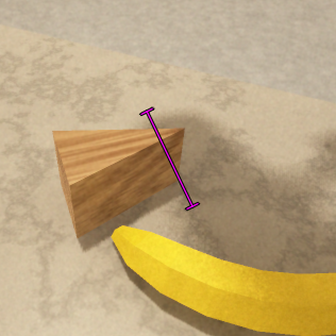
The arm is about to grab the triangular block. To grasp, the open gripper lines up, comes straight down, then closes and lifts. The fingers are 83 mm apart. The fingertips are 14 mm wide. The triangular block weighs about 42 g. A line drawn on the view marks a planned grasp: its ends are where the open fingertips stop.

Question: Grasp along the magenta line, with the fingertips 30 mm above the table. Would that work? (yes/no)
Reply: yes
